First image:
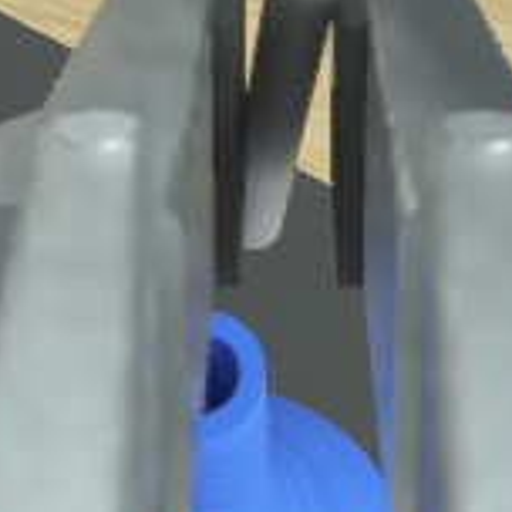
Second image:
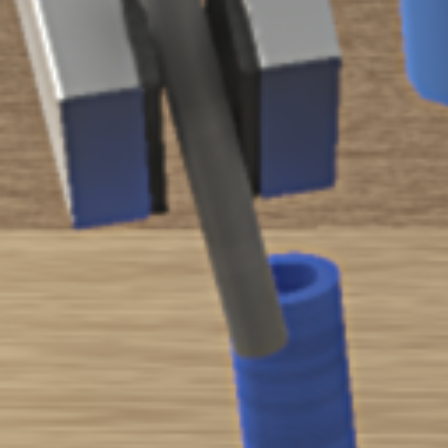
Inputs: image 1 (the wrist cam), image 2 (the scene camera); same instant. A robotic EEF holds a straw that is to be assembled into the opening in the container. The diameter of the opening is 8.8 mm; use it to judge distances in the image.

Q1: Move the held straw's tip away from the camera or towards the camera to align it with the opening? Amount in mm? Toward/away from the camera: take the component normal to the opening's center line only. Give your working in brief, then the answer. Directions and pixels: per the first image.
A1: The first image: tip at (252, 223), opening at (197, 373)
The second image: tip at (261, 344), opening at (281, 278)
Let g be the gap along the axis, d the offset away from the first image's camera, and s the offset to the right in the first image
s ≈ 6.8 mm
In the first image it looks 14.6 mm out along the axis: 0.41 g + 0.91 d - 0.05 s = 14.6
In the second image it looks -7.0 mm out along the axis: 0.9 g - 0.42 d - 0.1 s = -7.0
Solving: g = 0.5 mm, d = 16.2 mm
So: Towards, 16.2 mm
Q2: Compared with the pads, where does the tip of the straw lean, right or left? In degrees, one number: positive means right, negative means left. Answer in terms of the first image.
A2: -7
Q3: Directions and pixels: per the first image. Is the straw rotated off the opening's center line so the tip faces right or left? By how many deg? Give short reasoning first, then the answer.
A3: Tip at (252, 223)
30 mm back along its center line: (286, 59)
If it were straight, that would be at (245, 56)
The difference has a component of 40.5 px right
At about 10.95 px/mm, that's 40.5 / 10.95 = 3.7 mm
Its upper end leans asin(3.7 / 30) = 7° that way, so its tip points left
So: Left, 7°
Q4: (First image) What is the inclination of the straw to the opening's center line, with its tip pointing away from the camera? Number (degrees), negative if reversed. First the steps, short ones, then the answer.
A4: If it were straight, the straw would be seen about 30° from end-on
It's seen about 30° from end-on
Its upper end leans 30 - 30 = 0°
So: 0
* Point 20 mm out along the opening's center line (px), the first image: (186, 277)
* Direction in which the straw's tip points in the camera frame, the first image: [-0.12, 0.64, 0.76]
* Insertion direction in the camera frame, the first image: [0.00, 0.65, 0.76]
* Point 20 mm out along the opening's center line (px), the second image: (264, 122)
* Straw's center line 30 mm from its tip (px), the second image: (197, 100)
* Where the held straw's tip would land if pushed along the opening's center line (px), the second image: (261, 348)
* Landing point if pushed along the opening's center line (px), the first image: (252, 225)
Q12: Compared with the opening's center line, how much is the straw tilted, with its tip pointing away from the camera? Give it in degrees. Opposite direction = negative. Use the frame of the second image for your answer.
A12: 1
